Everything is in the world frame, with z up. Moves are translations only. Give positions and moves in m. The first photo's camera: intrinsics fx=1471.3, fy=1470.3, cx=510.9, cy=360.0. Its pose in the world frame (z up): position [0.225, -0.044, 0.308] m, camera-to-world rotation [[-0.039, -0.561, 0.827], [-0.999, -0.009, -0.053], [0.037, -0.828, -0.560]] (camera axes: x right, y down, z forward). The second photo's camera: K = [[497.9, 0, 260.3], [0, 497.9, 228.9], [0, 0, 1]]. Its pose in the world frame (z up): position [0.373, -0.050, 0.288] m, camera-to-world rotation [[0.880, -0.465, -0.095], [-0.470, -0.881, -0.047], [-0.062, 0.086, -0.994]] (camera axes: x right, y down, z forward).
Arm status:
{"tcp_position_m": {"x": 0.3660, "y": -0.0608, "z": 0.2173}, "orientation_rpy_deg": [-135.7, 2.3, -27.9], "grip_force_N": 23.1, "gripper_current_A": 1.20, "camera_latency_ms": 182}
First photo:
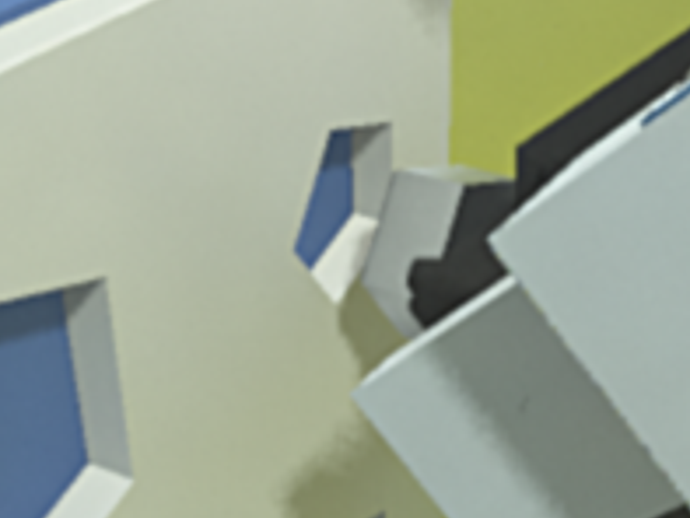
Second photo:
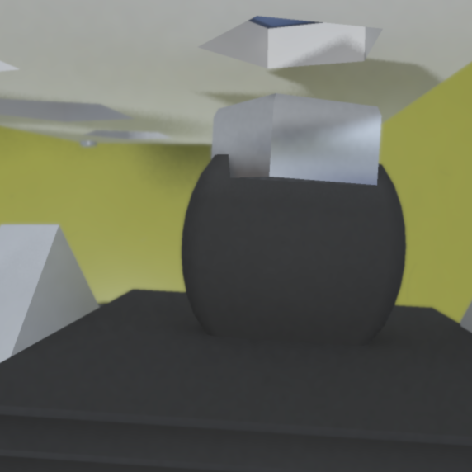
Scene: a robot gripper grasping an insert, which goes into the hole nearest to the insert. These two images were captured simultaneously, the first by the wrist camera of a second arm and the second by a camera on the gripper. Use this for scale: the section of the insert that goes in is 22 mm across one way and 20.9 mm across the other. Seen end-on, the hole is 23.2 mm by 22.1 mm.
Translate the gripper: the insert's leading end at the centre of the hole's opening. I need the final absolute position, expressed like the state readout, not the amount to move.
{"x": 0.3688, "y": -0.0535, "z": 0.2205}
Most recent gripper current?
1.20 A
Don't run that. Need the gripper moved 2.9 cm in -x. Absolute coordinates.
{"x": 0.3370, "y": -0.0608, "z": 0.2173}
